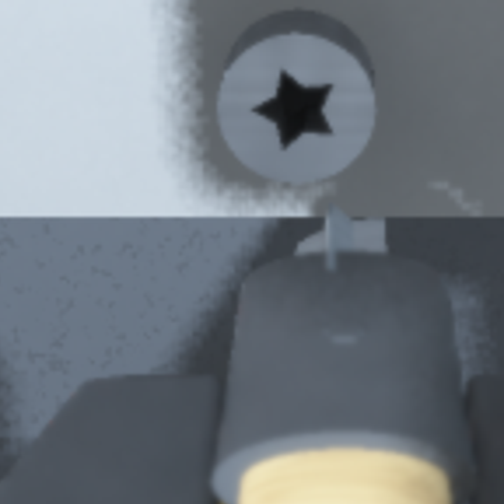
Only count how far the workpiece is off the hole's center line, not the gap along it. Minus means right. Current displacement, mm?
-4.0 mm

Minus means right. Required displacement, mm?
4.0 mm

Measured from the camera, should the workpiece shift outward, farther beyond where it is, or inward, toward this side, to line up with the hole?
Inward

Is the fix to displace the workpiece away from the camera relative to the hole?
No

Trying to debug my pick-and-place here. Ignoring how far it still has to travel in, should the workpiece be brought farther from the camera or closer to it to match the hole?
Closer
